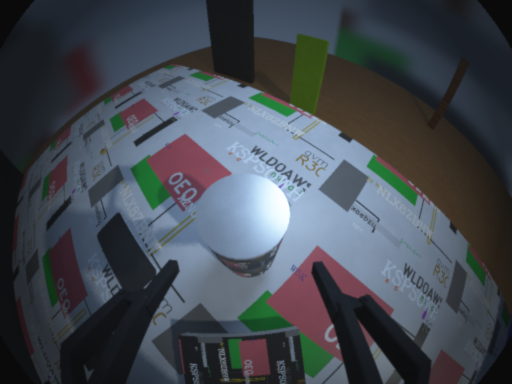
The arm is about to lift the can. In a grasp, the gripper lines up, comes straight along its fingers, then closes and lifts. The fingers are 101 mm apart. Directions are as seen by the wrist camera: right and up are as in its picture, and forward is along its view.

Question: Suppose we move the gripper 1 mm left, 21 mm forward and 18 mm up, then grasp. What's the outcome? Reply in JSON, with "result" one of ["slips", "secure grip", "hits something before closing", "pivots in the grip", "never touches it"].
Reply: {"result": "secure grip"}

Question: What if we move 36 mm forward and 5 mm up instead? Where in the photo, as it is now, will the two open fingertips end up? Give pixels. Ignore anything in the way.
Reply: [192, 247] and [301, 248]

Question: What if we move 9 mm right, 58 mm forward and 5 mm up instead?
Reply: [208, 241] and [304, 240]
